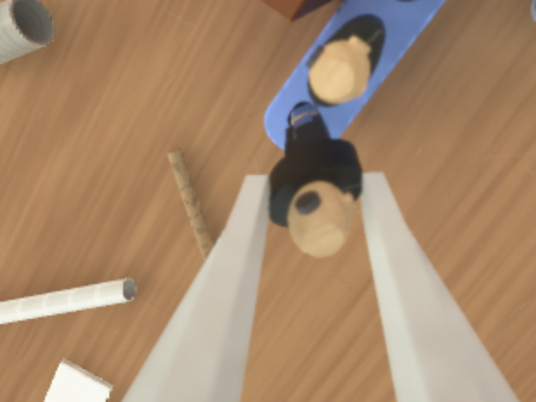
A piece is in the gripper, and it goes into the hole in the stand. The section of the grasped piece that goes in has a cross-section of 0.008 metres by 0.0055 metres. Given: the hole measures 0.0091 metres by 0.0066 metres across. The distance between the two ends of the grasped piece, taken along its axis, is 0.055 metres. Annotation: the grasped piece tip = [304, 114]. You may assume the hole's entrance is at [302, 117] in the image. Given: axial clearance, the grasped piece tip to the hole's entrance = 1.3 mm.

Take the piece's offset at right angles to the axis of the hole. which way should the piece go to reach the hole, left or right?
left

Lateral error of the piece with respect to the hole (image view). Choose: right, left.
Right

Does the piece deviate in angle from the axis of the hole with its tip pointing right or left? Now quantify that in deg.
Left, 15 degrees

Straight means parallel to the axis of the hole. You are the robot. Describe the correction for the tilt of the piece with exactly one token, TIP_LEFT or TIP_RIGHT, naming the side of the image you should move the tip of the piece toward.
TIP_RIGHT

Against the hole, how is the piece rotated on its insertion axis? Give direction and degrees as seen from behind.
Clockwise 30°

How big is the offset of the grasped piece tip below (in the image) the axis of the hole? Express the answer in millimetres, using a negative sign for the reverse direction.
-1.4

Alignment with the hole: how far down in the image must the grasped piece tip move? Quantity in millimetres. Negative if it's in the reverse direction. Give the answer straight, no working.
1.4

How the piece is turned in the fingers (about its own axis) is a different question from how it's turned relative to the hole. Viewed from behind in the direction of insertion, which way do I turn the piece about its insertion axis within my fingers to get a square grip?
Clockwise

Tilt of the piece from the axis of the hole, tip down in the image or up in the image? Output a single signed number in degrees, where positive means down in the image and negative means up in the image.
-7

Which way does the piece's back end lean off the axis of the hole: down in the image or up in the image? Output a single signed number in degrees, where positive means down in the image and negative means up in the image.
7

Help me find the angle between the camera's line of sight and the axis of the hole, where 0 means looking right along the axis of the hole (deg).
21 degrees

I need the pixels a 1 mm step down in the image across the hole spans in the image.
3.4

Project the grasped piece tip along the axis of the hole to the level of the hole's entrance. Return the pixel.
[305, 112]

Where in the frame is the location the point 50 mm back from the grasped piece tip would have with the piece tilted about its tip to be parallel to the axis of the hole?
[249, 195]

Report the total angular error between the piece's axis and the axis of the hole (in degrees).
16 degrees
